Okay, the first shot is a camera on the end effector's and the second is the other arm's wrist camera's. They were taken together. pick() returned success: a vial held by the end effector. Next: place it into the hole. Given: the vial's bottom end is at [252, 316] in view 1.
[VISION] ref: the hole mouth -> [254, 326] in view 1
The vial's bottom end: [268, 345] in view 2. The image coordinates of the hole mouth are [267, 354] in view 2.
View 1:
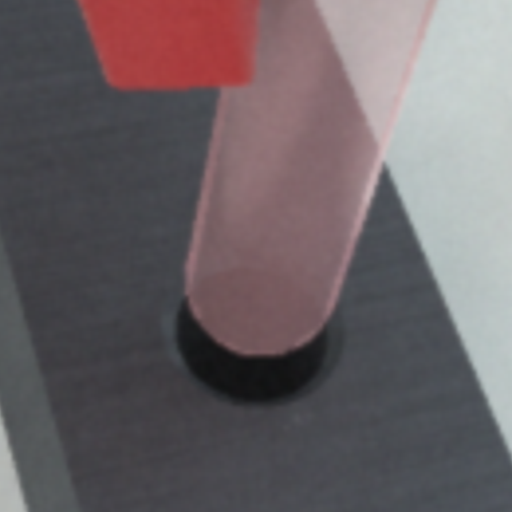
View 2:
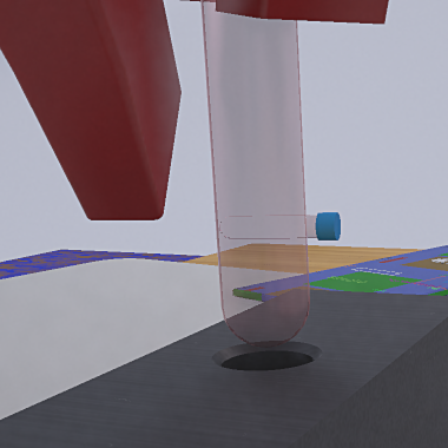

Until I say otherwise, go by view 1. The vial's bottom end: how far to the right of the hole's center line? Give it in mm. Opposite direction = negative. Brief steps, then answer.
Tip at [252, 316], hole at [254, 326]
Gap along the axis ≈ 1.5 mm
Pushed straight in, it lands at [250, 325]
Its miss has a component of 3.6 px to the left
Scale that way ≈ 11.29 px/mm
Offset = 3.6 / 11.29 = 0.3 mm
Answer: -0.3
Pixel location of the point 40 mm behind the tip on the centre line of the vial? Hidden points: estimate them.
[331, 20]
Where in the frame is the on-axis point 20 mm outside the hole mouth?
[288, 198]
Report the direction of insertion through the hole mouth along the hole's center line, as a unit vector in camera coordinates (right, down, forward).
[-0.20, 0.55, 0.81]
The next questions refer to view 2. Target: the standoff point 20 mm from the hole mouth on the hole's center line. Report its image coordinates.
[259, 220]
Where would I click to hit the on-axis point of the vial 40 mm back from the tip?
[252, 65]
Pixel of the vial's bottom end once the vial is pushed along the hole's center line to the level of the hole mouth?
[268, 355]
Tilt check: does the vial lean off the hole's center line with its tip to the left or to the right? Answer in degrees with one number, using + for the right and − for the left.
0
